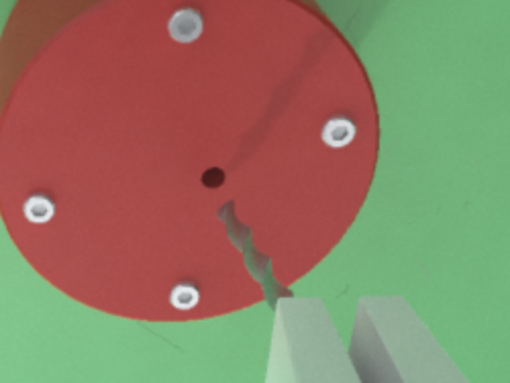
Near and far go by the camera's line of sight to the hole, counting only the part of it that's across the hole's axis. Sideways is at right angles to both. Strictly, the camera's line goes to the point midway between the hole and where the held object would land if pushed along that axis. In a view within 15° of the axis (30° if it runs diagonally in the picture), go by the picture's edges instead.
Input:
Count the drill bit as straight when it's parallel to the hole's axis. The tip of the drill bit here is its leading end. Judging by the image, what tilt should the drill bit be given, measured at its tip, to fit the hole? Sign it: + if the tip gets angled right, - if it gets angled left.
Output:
5.4°
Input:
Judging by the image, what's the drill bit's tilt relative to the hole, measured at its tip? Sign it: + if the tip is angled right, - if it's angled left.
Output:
-5.4°
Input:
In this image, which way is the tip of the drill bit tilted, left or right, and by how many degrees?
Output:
Left, 5.4 degrees
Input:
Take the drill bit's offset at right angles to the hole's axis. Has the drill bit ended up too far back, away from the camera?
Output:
Yes
